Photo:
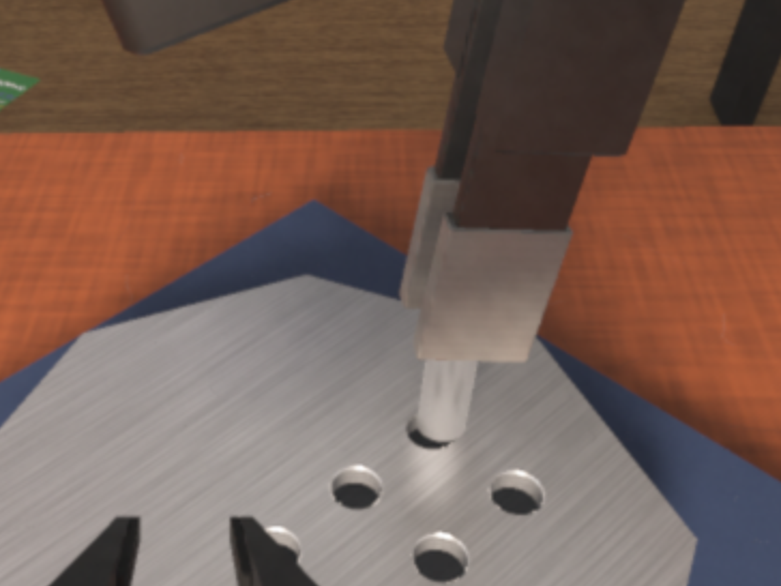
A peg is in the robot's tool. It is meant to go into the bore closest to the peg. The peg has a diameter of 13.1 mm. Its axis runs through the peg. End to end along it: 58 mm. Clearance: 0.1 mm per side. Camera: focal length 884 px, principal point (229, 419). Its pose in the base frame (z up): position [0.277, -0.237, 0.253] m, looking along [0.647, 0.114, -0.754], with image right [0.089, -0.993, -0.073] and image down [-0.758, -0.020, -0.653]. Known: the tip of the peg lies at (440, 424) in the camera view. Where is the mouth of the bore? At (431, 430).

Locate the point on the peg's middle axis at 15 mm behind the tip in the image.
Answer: (447, 384)

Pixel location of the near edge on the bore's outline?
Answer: (428, 448)

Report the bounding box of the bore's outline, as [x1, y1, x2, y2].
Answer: [407, 412, 455, 448]

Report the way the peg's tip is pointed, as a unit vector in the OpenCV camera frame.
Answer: [0.05, 0.72, 0.69]

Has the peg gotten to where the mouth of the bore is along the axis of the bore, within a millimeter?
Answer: yes

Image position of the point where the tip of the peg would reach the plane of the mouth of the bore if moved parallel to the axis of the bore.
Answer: (440, 426)

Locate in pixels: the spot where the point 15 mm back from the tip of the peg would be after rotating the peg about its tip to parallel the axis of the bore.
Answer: (447, 388)

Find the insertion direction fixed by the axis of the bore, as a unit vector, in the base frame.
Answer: [0.00, 0.00, -1.00]

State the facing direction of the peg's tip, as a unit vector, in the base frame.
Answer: [-0.09, 0.02, -1.00]

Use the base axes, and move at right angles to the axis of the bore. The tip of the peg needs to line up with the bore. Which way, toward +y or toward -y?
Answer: +y

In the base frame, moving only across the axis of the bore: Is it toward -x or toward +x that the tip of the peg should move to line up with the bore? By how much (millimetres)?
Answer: 1.4 mm -x

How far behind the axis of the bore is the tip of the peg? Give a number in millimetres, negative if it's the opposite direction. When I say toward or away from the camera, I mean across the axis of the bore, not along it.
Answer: 1.9

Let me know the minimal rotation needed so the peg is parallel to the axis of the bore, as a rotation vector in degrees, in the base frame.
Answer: [-1, -5, 0]

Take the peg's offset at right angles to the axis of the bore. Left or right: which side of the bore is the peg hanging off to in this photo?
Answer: right

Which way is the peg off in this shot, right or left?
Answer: It's off to the right.
